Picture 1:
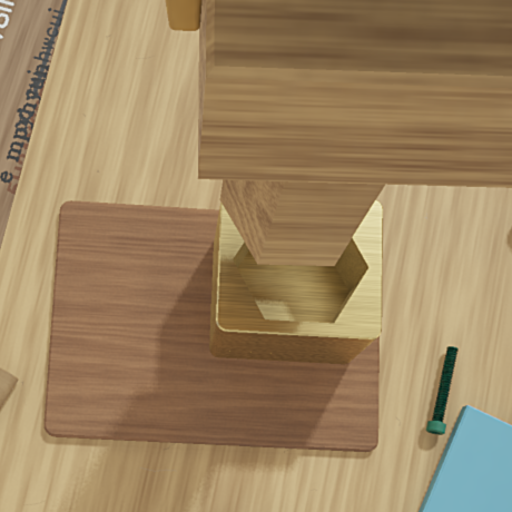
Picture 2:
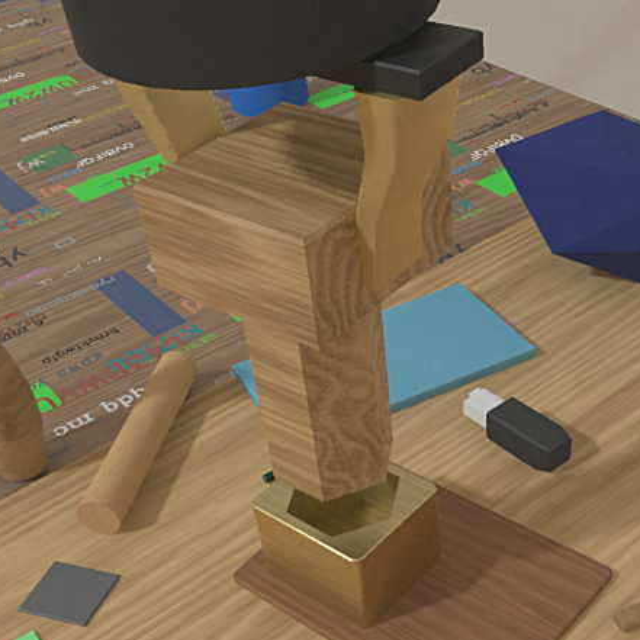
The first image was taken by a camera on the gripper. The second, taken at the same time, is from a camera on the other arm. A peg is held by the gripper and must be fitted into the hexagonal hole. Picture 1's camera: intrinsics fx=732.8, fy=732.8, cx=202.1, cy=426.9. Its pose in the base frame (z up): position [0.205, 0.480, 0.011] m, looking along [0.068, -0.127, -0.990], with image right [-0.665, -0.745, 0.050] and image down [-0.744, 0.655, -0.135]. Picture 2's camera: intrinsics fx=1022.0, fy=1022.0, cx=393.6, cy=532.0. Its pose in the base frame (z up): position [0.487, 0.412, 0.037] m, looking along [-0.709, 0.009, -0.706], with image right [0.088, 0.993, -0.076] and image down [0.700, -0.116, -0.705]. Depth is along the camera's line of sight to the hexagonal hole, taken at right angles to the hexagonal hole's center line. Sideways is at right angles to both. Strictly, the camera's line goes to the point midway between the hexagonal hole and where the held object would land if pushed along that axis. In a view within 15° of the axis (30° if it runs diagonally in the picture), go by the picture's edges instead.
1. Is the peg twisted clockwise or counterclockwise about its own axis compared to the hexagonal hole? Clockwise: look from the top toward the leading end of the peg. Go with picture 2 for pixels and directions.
Counterclockwise

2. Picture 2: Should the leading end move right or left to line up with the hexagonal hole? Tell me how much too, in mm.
Right, 1.2 mm

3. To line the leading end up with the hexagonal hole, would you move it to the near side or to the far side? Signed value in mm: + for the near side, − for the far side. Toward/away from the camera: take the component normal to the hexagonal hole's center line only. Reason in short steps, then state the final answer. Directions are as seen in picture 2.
Picture 2: leading end at (334,458), hexagonal hole at (343,494)
Picture 1: leading end at (295,202), hexagonal hole at (301,263)
Let g be the gap along the axis, d the offset away from picture 2's camera, and s the offset to the right in picture 2
s ≈ -1.2 mm
In picture 2 it looks 11.5 mm out along the axis: 0.74 g + 0.67 d = 11.5
In picture 1 it looks -8.6 mm across the axis (right is positive): 0.95 d - 0.31 s = -8.6
Solving: g = 24.1 mm, d = -9.4 mm
=> -9.4
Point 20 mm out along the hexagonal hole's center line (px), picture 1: (315,236)
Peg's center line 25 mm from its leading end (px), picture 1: (314,153)
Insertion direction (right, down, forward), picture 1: [-0.05, 0.14, 0.99]
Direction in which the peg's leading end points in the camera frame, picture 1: [-0.04, 0.13, 0.99]
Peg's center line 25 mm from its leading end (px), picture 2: (325,393)
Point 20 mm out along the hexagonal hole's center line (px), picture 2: (336,448)
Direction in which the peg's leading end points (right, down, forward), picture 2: [0.07, 0.70, 0.71]
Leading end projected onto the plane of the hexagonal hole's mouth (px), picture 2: (343,514)
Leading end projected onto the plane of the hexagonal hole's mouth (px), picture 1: (281,238)

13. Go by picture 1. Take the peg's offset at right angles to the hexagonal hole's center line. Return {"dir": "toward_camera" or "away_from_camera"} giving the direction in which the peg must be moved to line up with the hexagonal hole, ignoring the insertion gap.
{"dir": "toward_camera"}

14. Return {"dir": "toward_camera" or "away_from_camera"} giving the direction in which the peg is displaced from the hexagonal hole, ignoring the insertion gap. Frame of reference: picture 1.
{"dir": "away_from_camera"}
